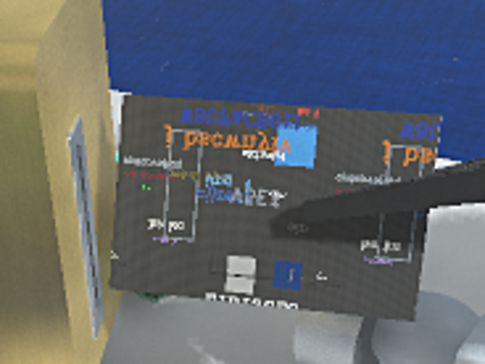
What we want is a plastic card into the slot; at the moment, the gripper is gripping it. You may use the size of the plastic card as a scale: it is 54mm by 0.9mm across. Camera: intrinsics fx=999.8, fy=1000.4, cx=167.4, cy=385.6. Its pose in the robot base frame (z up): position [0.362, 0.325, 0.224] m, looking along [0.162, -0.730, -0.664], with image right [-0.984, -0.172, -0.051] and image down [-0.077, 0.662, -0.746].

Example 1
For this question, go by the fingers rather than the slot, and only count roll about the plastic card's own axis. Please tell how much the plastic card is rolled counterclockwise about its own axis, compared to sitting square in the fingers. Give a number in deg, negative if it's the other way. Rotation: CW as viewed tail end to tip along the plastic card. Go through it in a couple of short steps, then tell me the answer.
Across its tip, its midline runs from [109, 283] to [122, 99]
Square in the fingers, that would run from [110, 283] to [121, 99]
So it's rolled about 2° clockwise
=> -2

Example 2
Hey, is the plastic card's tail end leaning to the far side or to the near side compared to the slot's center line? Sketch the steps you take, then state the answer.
If it were straight, the plastic card would be seen about 77° from end-on
It's seen about 74° from end-on
Its tail end leans 77 - 74 = 3° to the near side, so its tip points to the far side
=> near side

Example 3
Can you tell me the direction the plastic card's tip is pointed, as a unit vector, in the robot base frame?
[1.00, -0.07, 0.00]

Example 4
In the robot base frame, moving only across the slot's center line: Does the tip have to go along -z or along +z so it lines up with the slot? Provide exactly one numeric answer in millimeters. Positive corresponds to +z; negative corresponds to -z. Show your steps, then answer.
Move toward the bottom of the picture ≈ 11.8 mm, along [0.00, 0.54, -0.84]
Move to the far side ≈ -5.6 mm, along [0.00, -0.84, -0.54]
z: 11.8 × -0.84 + -5.6 × -0.54 = -6.9 mm
=> -6.9

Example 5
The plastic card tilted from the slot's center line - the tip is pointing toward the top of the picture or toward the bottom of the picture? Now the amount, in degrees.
up, 2°

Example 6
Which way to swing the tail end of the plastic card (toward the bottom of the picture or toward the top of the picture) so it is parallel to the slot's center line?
up

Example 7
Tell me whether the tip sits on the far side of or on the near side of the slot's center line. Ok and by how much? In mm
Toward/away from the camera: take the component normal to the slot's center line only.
Unclear from this view: somewhere between 4.0 mm to the far side and 17.0 mm to the far side. I'd look again from closer, or from another side.

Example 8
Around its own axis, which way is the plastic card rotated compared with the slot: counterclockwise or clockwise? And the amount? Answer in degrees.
clockwise, 31°

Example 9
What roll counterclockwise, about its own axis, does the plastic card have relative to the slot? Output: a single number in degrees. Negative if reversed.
-31

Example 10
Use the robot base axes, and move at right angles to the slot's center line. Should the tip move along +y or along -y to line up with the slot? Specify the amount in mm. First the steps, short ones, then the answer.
Move toward the bottom of the picture ≈ 11.8 mm, along [0.00, 0.54, -0.84]
Move to the far side ≈ -5.6 mm, along [0.00, -0.84, -0.54]
y: 11.8 × 0.54 + -5.6 × -0.84 = 11.1 mm
=> +y, 11.1 mm

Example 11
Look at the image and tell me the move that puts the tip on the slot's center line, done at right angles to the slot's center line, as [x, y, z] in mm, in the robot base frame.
[0.0, 11.1, -6.9]
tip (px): [116, 193]
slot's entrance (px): [89, 234]
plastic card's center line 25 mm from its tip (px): [202, 200]
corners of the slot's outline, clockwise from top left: [79, 141], [99, 310], [97, 316], [76, 146]
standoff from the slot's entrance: 6.0 mm
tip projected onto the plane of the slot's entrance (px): [95, 192]
